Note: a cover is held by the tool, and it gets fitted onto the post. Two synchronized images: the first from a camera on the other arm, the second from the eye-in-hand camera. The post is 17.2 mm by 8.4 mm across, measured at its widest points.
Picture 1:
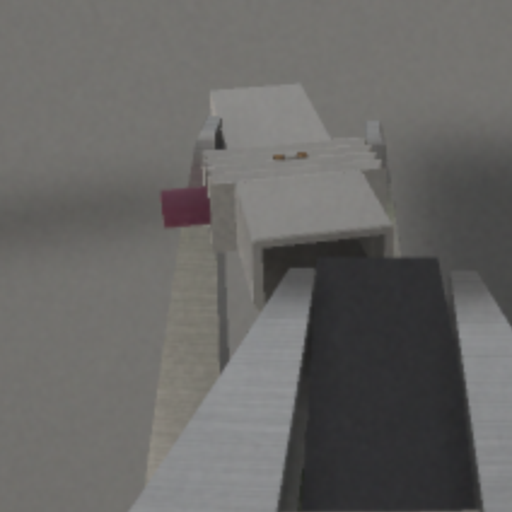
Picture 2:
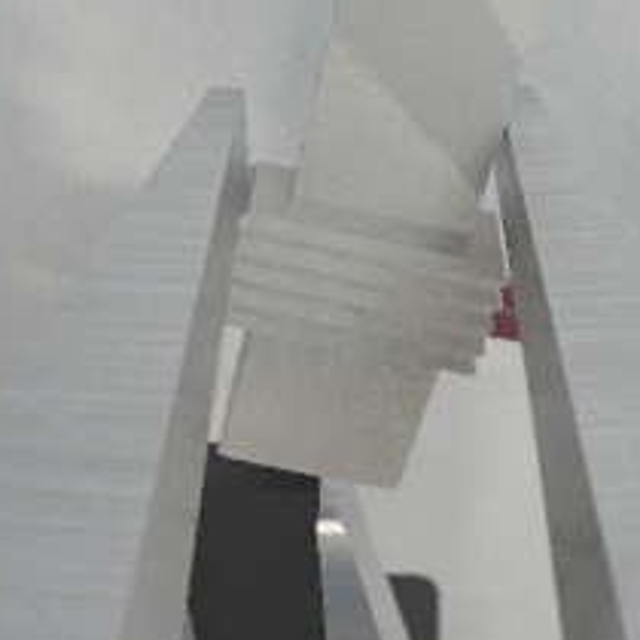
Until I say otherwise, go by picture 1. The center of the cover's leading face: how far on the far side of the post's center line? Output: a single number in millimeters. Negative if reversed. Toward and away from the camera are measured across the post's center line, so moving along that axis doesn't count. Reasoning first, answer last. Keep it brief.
Picture 1: leading end at (324, 269), post at (377, 283)
Picture 2: leading end at (310, 441), post at (249, 466)
Let g be the gap along the axis, d the offset away from picture 1's camera, and s the offset to the right in picture 1
s ≈ -7.8 mm
In picture 1 it looks 2.5 mm out along the axis: 0.48 g - 0.88 d - 0.05 s = 2.5
In picture 2 it looks 2.6 mm out along the axis: 0.71 g - 0.7 d + 0.12 s = 2.6
Solving: g = 5.7 mm, d = 0.7 mm
Answer: 0.7
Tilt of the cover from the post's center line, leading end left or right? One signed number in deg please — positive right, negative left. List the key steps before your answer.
Leading end at (324, 269)
50 mm back along its center line: (269, 137)
If it were straight, that would be at (330, 151)
The difference has a component of 59.7 px left
At about 5.1 px/mm, that's 59.7 / 5.1 = 11.7 mm
Its tail end leans asin(11.7 / 50) = 14° that way, so its leading end points right
Answer: 14
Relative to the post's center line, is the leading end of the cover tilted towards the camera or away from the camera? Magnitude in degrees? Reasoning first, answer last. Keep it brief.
Leading end at (324, 269)
50 mm back along its center line: (269, 137)
If it were straight, that would be at (330, 151)
The difference has a component of 17.2 px towards the camera
At about 4.79 px/mm, that's 17.2 / 4.79 = 3.6 mm
Its tail end leans asin(3.6 / 50) = 4° that way, so its leading end points away from the camera
Answer: 4° away
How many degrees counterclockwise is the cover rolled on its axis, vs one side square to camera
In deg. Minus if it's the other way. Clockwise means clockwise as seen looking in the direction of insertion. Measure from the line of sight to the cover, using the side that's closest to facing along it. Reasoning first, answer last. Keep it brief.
Across its leading end, its midline runs from (253, 277) to (393, 260)
Square to the camera, that would run from (257, 296) to (390, 241)
So it's rolled about 19° counterclockwise
Answer: 19
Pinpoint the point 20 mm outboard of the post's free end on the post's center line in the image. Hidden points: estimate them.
(374, 224)
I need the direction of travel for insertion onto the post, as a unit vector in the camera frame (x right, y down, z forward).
[0.01, 0.29, -0.96]
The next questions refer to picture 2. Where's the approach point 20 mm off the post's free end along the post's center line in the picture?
(240, 346)
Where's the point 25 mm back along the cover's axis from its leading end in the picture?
(359, 276)
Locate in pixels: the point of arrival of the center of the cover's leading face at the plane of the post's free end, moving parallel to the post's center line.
(312, 472)
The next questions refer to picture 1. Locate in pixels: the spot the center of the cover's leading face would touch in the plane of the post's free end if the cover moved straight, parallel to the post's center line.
(323, 286)
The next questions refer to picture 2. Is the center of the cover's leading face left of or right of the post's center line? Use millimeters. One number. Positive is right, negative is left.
7.6
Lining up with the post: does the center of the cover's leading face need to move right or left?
left
